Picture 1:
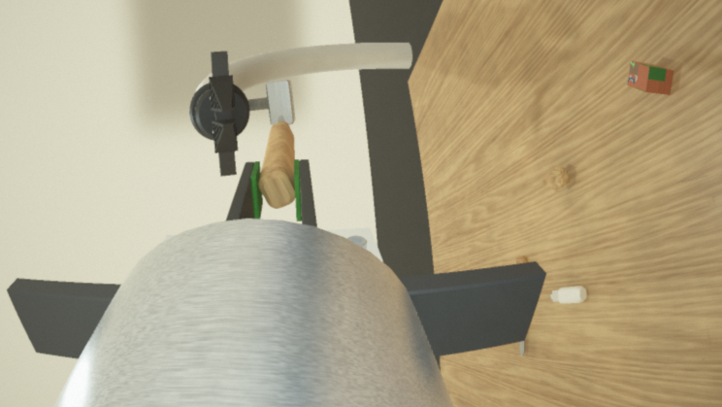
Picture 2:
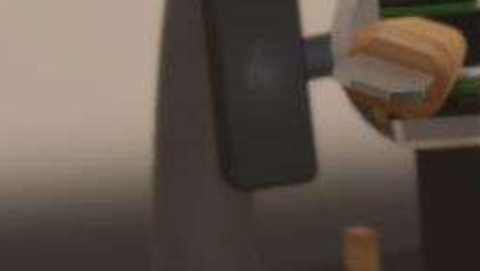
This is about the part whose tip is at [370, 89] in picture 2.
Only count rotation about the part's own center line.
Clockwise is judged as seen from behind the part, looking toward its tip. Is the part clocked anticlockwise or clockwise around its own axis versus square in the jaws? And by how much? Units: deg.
anticlockwise, 22°

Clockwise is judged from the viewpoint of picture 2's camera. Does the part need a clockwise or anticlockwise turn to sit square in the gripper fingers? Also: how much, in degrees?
anticlockwise, 22°

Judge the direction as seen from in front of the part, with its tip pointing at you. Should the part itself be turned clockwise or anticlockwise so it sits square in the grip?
anticlockwise

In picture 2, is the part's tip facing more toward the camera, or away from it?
toward
